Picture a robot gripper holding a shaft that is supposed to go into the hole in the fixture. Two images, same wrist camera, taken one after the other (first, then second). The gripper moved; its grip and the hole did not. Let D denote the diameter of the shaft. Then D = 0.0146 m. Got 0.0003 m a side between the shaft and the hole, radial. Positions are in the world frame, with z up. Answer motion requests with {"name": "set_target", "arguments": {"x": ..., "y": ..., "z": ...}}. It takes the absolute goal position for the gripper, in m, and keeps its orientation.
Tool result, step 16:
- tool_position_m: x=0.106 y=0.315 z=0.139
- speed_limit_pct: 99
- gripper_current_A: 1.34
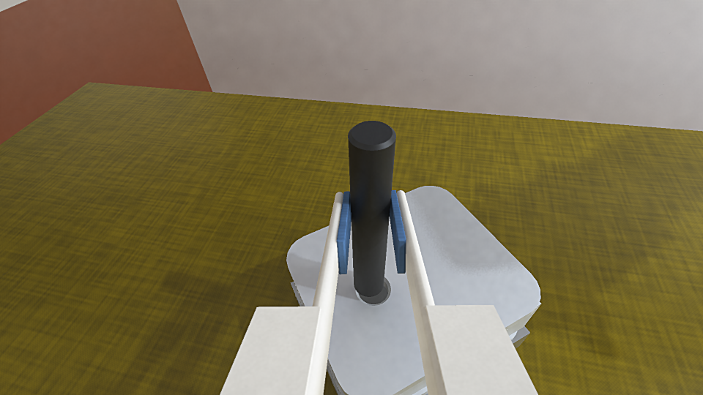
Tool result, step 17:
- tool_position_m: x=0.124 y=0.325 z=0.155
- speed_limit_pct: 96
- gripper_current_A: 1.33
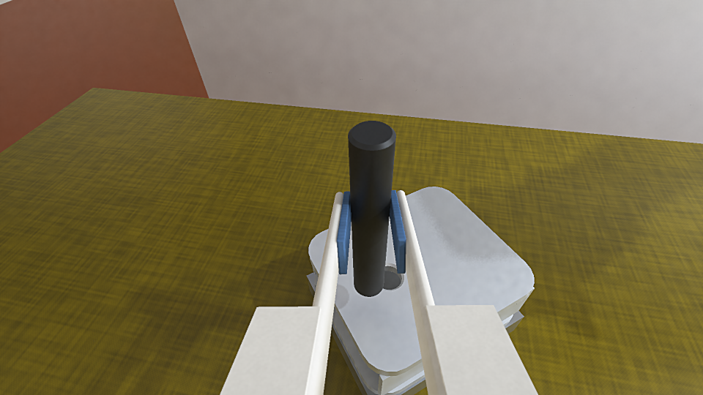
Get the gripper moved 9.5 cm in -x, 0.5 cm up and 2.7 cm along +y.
{"name": "set_target", "arguments": {"x": 0.029, "y": 0.352, "z": 0.160}}
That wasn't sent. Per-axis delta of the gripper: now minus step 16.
x=0.018 y=0.010 z=0.016
